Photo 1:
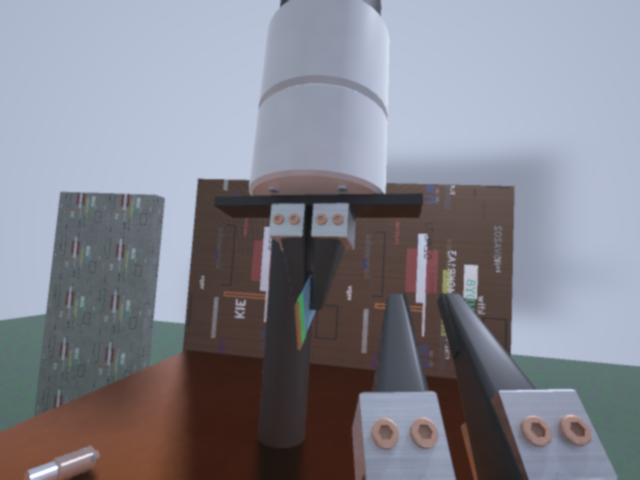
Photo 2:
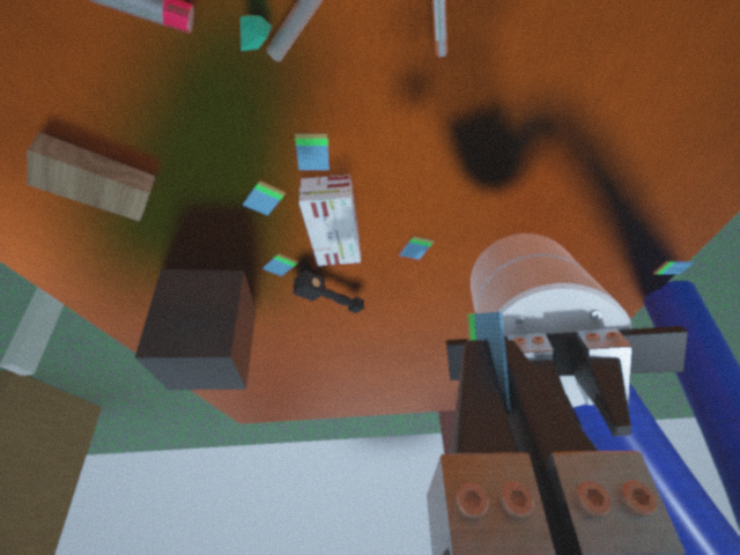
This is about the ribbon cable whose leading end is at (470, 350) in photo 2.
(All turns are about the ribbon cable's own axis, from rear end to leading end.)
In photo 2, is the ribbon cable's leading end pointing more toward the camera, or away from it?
Away

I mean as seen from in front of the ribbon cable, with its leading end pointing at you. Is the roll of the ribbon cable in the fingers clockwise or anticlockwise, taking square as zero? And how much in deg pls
2 deg clockwise

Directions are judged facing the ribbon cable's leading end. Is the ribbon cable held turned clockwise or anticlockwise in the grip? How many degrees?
2 deg clockwise

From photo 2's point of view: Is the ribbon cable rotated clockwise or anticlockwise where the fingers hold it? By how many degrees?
2 deg anticlockwise
